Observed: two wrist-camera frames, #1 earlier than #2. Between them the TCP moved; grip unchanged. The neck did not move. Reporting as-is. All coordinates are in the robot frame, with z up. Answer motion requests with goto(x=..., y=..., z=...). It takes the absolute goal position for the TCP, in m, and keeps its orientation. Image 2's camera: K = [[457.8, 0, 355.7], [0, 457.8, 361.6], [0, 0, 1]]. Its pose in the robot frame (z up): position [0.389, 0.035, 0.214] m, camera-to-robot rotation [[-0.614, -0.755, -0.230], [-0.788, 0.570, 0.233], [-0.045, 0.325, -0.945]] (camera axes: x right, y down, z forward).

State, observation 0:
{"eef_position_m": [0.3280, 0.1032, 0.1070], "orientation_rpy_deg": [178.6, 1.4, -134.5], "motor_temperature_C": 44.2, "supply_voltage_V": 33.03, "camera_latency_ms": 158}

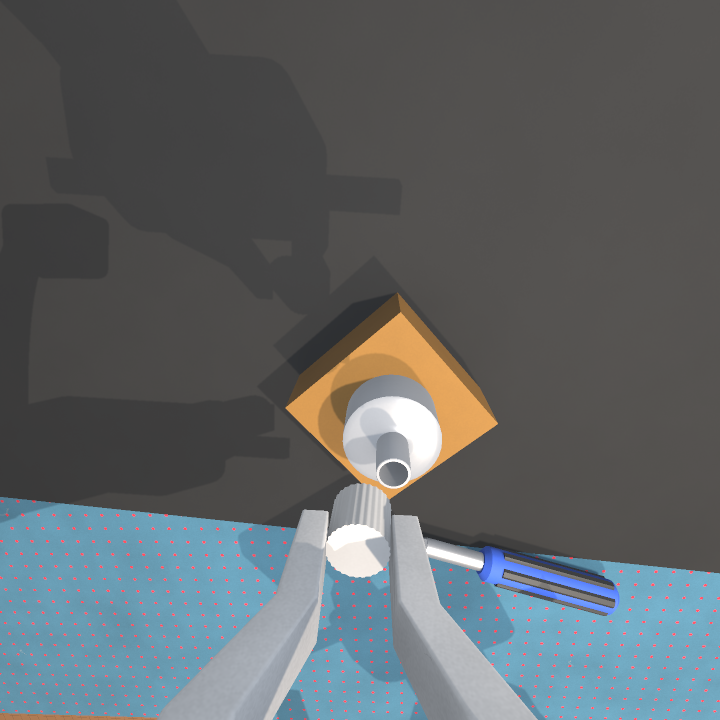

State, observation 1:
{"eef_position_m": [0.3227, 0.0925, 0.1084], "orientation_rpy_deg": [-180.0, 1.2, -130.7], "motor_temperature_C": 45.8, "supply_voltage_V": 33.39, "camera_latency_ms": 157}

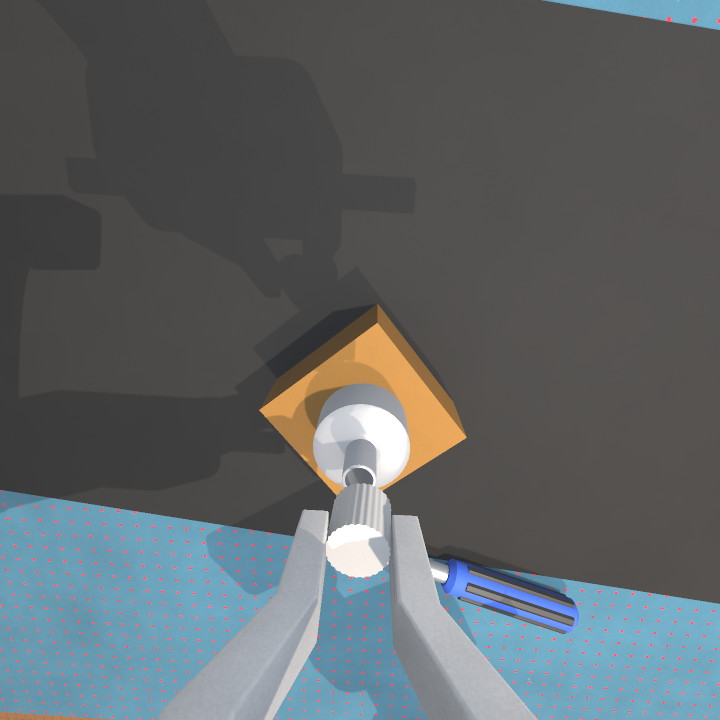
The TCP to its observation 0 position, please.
goto(x=0.3280, y=0.1032, z=0.1070)
